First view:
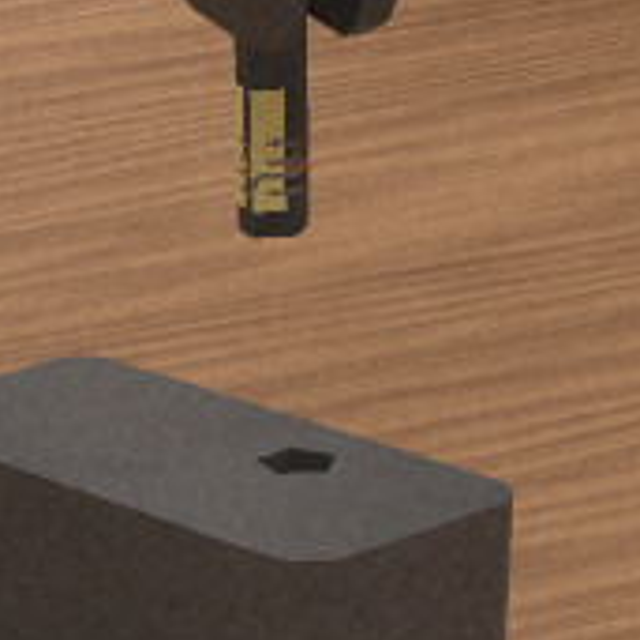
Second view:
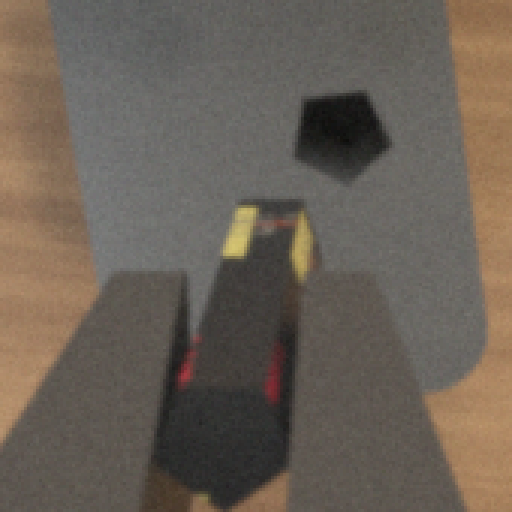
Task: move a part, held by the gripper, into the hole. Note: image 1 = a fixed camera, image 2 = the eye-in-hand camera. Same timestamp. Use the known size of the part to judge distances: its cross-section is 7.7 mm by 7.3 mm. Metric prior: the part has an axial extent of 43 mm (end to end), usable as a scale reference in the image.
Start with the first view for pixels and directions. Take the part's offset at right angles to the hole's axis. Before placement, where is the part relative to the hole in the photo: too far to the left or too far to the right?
It's too far to the left.
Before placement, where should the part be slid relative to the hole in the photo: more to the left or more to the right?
It should be slid more to the right.
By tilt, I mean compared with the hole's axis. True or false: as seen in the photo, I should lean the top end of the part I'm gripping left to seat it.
False
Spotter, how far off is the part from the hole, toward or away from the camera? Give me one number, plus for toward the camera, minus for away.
+3.3 mm
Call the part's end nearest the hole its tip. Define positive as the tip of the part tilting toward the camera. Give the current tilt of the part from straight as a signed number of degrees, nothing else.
2
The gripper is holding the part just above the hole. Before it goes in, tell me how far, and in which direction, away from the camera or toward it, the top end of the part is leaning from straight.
2 degrees, away from the camera
